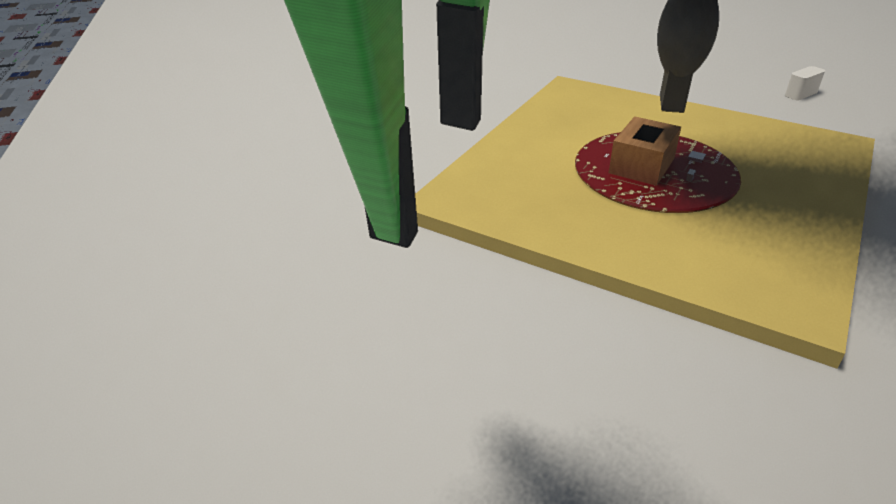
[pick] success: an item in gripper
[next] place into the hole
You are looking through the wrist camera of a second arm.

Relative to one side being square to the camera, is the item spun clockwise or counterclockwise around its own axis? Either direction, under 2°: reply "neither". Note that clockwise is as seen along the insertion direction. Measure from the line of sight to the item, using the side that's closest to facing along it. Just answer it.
Counterclockwise
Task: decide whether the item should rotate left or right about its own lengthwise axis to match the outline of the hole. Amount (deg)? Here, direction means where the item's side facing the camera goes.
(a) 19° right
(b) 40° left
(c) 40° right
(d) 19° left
d
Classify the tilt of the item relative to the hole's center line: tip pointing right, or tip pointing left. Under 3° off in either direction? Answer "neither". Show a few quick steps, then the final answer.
Tip at (671, 104)
30 mm back along its center line: (686, 35)
If it were straight, that would be at (686, 34)
The difference has a component of 0.1 px left
At about 2.6 px/mm, that's 0.1 / 2.6 = 0.0 mm
Its tail end leans asin(0.0 / 30) = 0° that way
So: neither
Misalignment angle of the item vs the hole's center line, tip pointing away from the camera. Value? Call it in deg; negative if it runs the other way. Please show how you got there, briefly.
Tip at (671, 104)
30 mm back along its center line: (686, 35)
If it were straight, that would be at (686, 34)
The difference has a component of 0.2 px closer to the camera
At about 0.78 px/mm, that's 0.2 / 0.78 = 0.3 mm
Its tail end leans asin(0.3 / 30) = 1° that way, so its tip points farther from the camera
So: +1
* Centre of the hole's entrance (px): (648, 133)
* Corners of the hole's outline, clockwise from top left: (643, 123), (664, 128), (653, 143), (631, 138)
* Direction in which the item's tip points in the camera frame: [0.02, 0.79, 0.61]
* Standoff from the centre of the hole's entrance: 13.8 mm
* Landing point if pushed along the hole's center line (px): (665, 133)
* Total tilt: 1°
